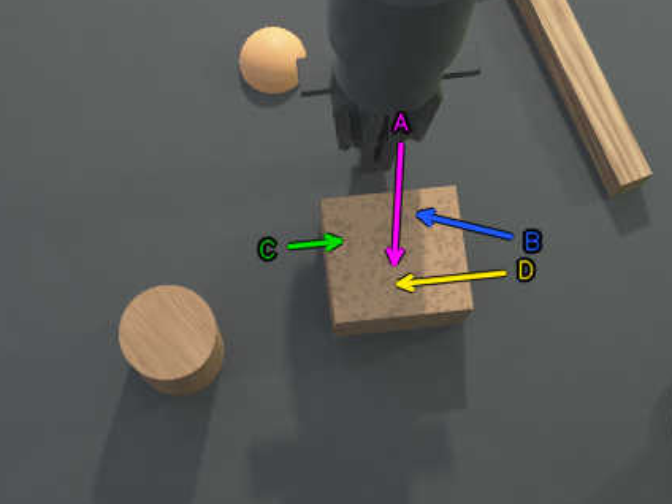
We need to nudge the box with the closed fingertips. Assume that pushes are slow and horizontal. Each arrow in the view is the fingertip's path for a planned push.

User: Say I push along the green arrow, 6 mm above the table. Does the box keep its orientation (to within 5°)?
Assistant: No
